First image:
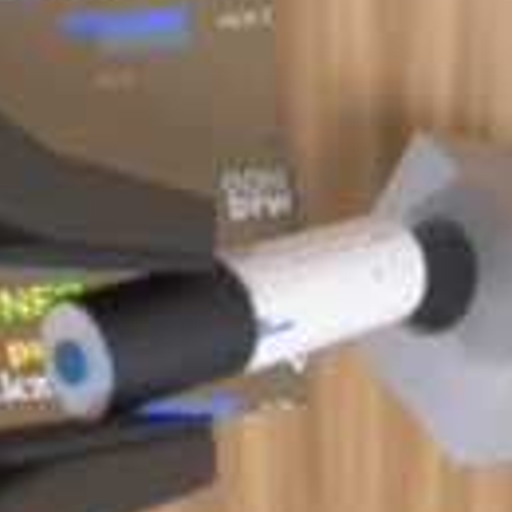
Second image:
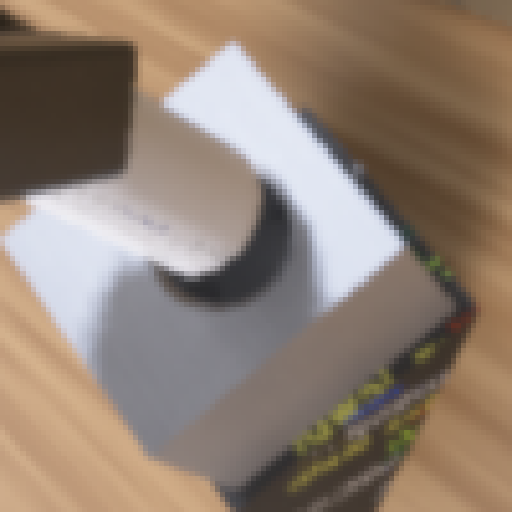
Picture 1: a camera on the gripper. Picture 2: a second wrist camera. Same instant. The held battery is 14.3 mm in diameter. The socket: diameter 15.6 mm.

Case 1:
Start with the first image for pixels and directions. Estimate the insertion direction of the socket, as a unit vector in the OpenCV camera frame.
[0.74, 0.02, 0.67]
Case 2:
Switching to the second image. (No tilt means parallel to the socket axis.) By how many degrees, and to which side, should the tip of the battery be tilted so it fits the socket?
13.8° to the left
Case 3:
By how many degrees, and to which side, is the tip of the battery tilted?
13.8° to the right
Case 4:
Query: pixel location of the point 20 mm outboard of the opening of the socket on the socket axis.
x=156, y=180
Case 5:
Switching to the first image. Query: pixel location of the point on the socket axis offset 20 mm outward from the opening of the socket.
x=323, y=268
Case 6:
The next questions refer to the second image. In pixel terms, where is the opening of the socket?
x=219, y=231
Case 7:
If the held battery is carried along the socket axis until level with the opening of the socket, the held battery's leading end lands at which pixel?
x=227, y=227
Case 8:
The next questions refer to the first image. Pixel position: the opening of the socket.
x=428, y=274
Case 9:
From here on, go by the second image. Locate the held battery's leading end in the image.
x=203, y=207
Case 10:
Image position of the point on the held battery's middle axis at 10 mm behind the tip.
x=150, y=179
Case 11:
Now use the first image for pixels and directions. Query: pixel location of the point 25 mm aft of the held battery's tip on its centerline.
x=247, y=308
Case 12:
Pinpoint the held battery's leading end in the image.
x=384, y=266
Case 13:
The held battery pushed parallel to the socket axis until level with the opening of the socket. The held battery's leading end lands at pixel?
x=425, y=269
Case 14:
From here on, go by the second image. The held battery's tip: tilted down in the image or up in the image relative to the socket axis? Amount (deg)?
Down, 3.0°
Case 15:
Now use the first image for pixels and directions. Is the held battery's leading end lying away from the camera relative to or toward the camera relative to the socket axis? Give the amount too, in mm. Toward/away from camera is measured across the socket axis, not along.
Away, 0.7 mm
